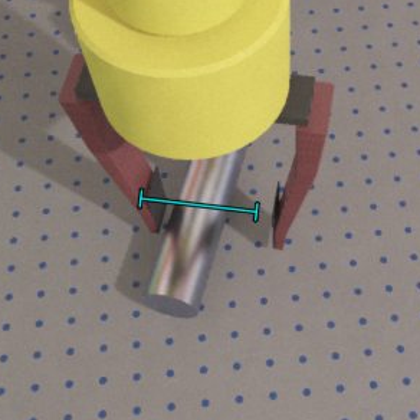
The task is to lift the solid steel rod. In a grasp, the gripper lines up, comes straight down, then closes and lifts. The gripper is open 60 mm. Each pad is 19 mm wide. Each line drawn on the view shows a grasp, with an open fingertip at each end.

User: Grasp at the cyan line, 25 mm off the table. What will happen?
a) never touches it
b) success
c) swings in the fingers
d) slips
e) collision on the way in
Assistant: d
